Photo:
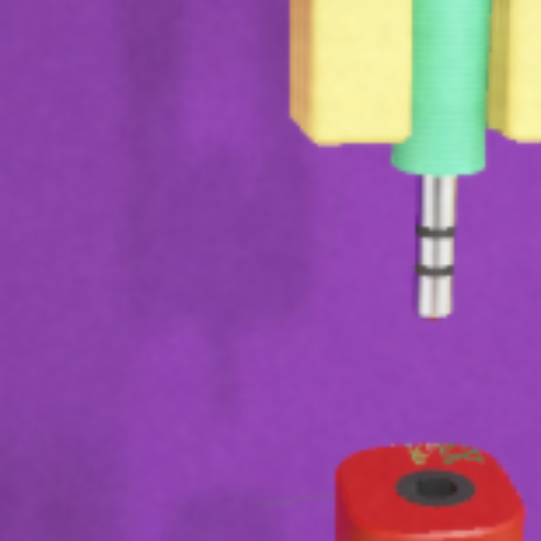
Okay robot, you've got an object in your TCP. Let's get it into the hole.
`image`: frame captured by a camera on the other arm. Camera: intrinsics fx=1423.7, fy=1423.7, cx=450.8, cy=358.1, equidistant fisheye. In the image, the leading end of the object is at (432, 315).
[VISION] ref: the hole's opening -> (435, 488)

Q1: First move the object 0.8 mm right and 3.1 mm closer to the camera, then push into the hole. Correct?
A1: Yes. It's already straight, so go ahead.

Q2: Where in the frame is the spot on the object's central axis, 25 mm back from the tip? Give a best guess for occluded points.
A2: (442, 38)

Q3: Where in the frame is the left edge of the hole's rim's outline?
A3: (413, 487)

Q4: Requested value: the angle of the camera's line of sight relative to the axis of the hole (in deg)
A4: 63 degrees

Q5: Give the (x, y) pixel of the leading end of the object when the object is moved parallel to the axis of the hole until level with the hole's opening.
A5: (427, 472)
